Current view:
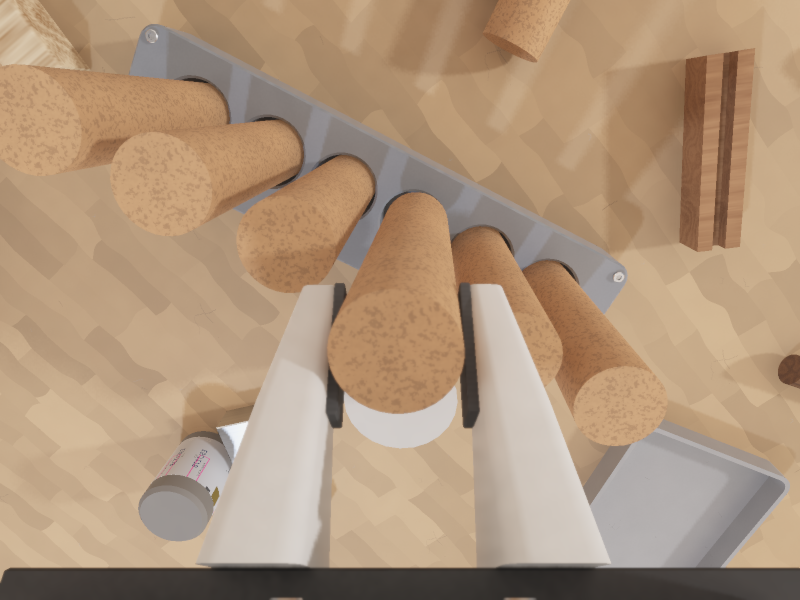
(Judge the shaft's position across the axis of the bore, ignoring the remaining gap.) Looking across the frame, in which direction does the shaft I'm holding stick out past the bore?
To the right.
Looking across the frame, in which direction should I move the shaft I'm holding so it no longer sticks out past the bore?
To the left.
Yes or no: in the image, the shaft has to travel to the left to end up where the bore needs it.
Yes
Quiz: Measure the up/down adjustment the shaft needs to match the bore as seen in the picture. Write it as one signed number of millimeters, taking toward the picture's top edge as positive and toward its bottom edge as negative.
-4 mm
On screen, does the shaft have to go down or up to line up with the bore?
Down
